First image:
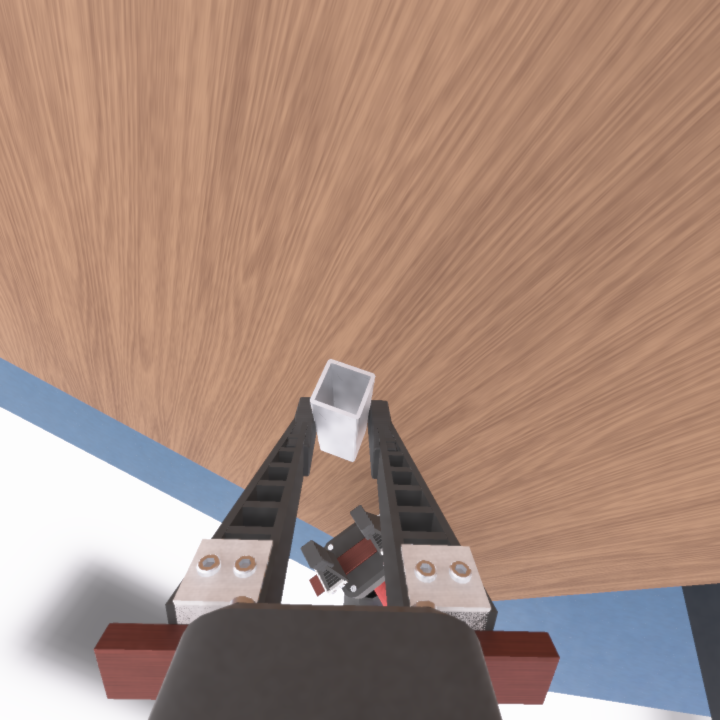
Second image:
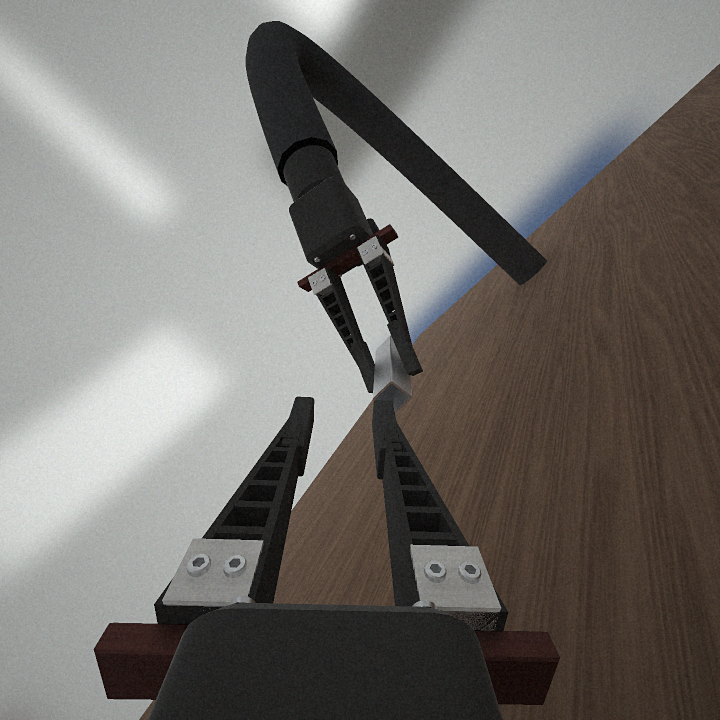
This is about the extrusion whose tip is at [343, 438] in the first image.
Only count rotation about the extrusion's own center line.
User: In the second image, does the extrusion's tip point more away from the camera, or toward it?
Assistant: Toward

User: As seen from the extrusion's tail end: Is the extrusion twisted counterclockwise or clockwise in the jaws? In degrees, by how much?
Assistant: Clockwise, 18.6°
